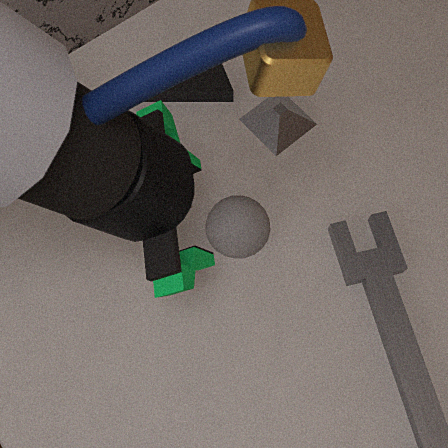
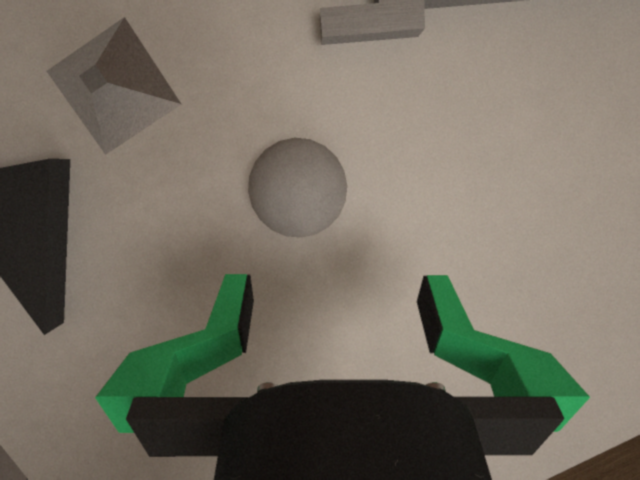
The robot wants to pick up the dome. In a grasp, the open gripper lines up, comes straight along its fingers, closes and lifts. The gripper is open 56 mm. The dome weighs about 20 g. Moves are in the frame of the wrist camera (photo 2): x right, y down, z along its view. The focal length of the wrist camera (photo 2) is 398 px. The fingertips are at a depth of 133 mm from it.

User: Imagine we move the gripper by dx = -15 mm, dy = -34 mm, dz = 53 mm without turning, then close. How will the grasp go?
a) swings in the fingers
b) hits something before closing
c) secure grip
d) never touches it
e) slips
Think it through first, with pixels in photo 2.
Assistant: Open fingertips: (238, 200) and (358, 201)
Their height above the table: 17 mm
Way in: clear.
The fingers overlap it by 8 mm from their tips.
They meet a corner or a slope.
That's too steep for friction to hold.
Answer: e
